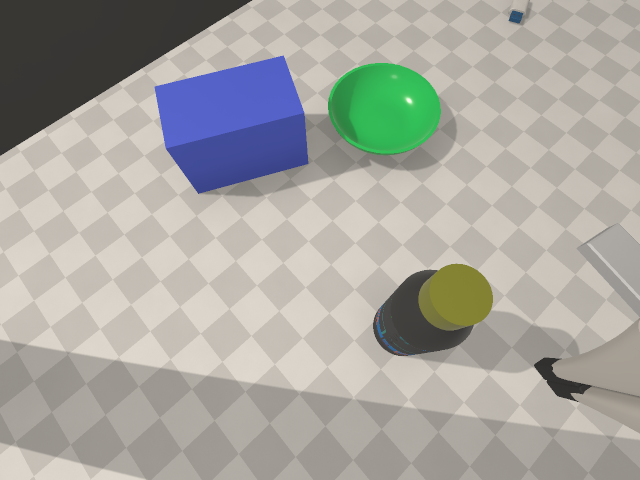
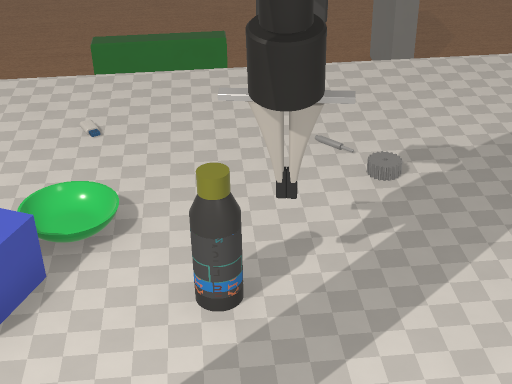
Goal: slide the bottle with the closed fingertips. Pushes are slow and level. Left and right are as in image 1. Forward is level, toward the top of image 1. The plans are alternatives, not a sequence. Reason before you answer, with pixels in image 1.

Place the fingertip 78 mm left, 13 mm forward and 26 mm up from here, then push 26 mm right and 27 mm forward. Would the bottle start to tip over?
Center of mass: [418, 317]
Path: [409, 347] to [458, 289]
The push is 118 mm up, and the edge of the base is 22 mm past the center of mass.
Tipping takes table friction over about 0.2, and most tables have more.
Answer: Yes.

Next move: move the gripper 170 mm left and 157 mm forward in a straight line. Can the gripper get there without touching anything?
Path of the gripper's tip: [551, 376] to [245, 128]
Height above the table: 92 mm to 92 mm
After 37 mm, a finger hits the bottle at [474, 316].
Answer: No.
